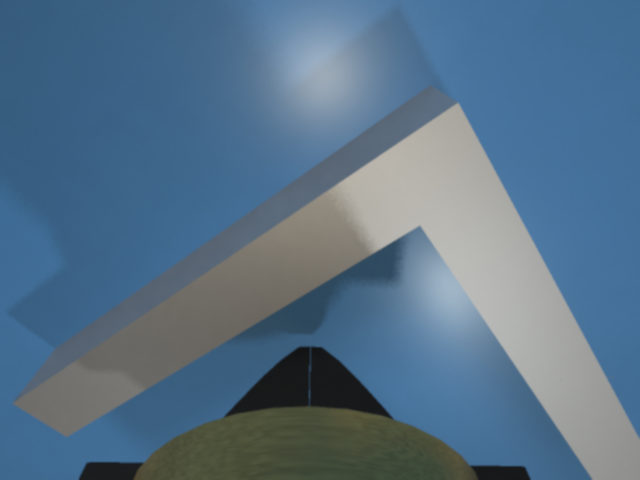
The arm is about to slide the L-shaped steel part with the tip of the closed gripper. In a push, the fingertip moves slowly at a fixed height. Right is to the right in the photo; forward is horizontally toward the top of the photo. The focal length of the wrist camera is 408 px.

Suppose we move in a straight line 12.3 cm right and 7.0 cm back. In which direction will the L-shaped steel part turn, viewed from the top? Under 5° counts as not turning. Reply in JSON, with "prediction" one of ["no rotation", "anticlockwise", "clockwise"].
{"prediction": "no rotation"}
